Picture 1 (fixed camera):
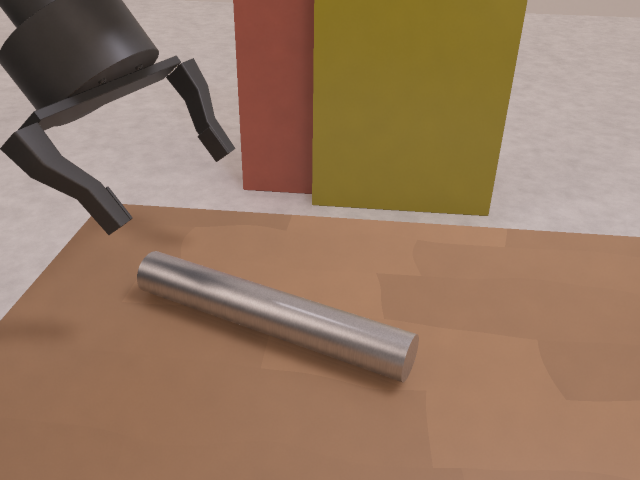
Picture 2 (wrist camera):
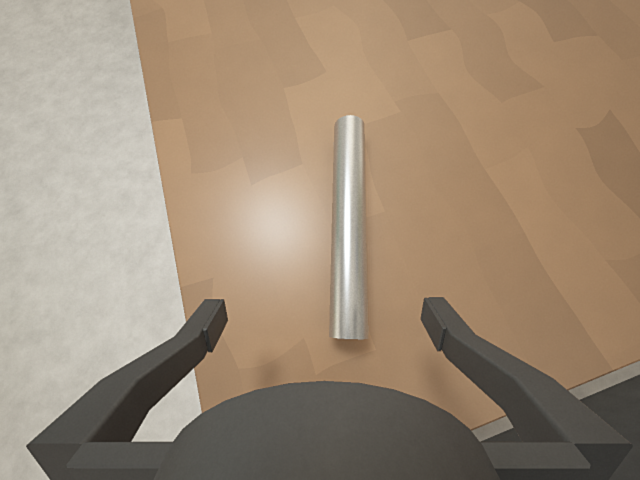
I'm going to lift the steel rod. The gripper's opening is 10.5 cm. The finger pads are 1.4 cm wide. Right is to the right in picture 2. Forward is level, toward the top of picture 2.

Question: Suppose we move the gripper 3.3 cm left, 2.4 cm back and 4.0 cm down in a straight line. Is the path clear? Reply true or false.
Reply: true
